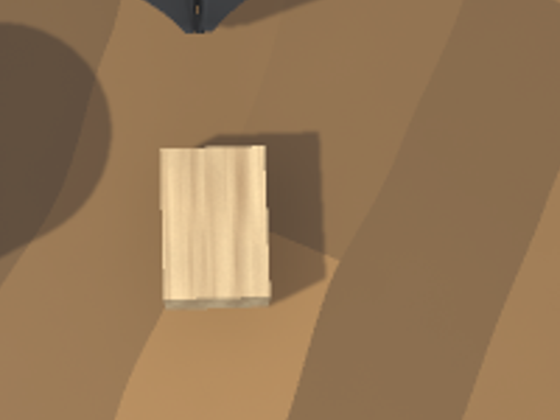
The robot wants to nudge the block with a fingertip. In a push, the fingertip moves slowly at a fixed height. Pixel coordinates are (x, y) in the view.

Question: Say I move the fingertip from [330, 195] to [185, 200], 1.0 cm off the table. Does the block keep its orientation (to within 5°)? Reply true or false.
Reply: false
